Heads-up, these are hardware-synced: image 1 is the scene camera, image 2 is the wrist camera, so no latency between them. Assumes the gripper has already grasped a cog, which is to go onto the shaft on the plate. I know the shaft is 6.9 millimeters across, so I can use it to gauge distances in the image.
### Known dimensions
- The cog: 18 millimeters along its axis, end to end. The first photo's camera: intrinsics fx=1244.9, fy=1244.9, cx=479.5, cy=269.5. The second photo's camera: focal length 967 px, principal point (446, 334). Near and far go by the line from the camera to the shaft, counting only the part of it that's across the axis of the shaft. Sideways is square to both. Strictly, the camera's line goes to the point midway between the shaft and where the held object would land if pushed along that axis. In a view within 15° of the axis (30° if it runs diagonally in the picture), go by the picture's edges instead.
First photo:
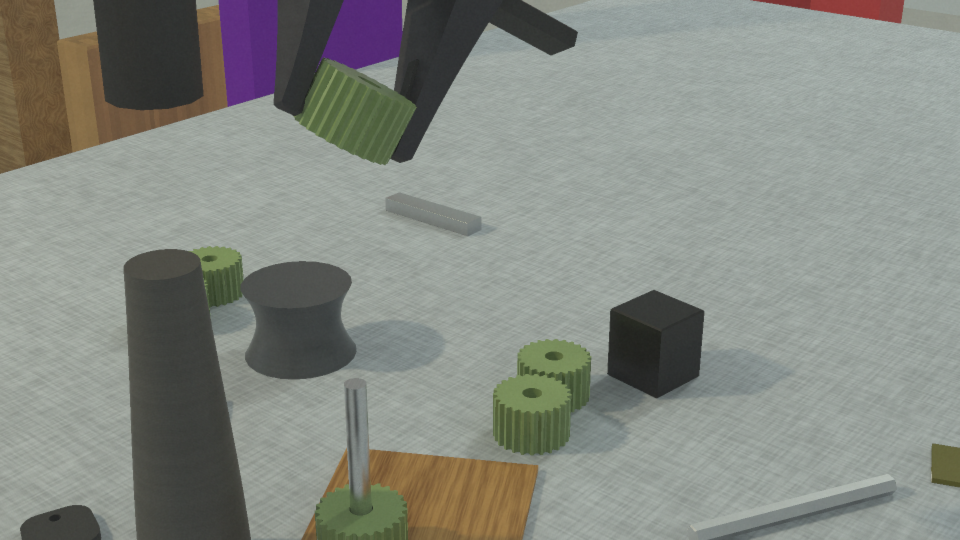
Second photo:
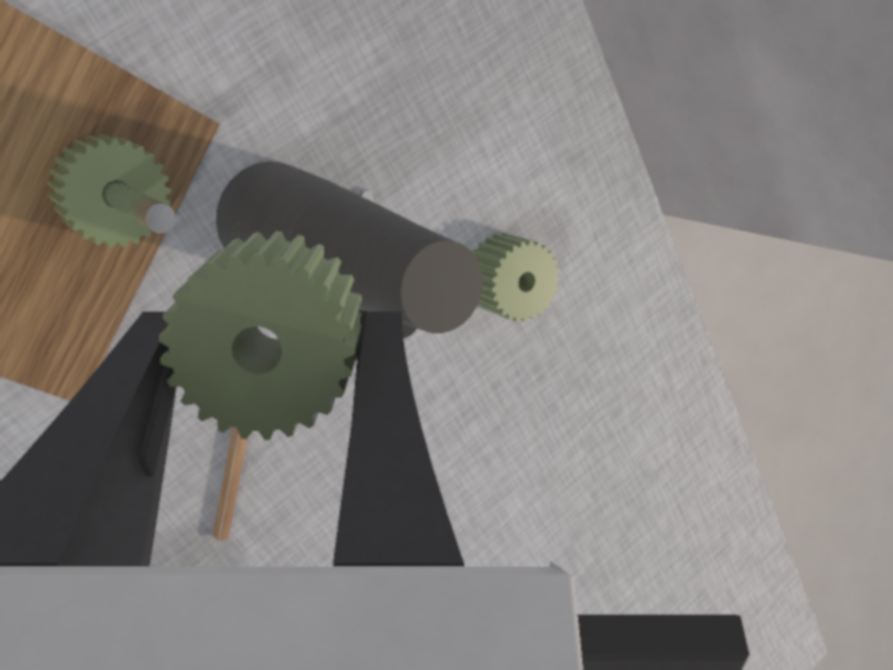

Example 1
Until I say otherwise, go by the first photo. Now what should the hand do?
Tilt the cog's tail end 29 degrees left and 9 degrees closer to the camera, pivoting on its leading end. Move the cog 0.8 mm right and 5.7 mm closer to the camera. Then guide it straight on.
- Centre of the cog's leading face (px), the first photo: (340, 140)
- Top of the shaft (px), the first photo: (355, 383)
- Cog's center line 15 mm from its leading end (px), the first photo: (364, 92)
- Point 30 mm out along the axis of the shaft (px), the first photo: (350, 294)
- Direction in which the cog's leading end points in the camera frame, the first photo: [-0.47, 0.86, 0.18]
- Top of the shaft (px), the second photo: (160, 218)
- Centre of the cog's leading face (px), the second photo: (277, 317)
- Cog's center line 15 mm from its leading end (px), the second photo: (260, 344)
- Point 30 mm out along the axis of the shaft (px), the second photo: (199, 239)
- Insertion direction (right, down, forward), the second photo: [-0.51, -0.24, 0.83]
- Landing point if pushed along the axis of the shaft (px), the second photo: (159, 243)
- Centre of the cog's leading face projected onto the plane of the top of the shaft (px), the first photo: (352, 374)
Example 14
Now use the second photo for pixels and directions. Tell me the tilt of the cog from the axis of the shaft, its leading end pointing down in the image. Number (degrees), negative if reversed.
-18
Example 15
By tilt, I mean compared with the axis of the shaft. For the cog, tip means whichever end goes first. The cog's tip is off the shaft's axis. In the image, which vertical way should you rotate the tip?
Down
